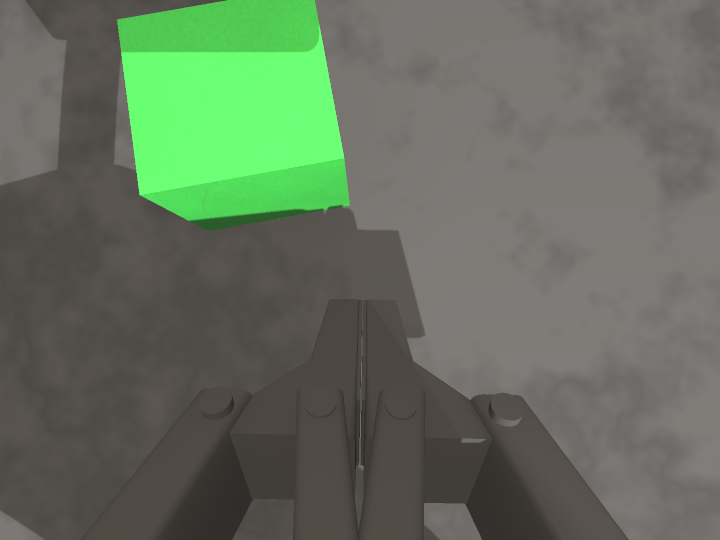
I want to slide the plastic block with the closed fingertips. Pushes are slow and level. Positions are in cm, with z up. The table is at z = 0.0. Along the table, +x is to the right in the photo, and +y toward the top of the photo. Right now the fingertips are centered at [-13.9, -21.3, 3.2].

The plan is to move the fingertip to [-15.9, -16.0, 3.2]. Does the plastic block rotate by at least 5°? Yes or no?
Yes

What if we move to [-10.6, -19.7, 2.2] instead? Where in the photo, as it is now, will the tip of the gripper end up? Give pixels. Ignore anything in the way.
[496, 266]
